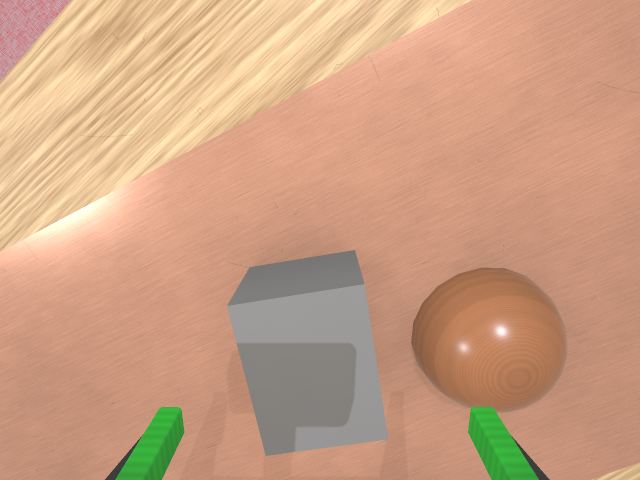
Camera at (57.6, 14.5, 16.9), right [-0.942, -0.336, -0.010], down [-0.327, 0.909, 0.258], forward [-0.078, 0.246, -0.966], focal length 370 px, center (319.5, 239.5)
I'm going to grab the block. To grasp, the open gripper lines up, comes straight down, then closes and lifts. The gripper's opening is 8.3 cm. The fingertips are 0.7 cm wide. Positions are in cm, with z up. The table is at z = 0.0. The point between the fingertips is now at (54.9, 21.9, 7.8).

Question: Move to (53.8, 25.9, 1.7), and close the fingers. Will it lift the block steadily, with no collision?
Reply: Yes
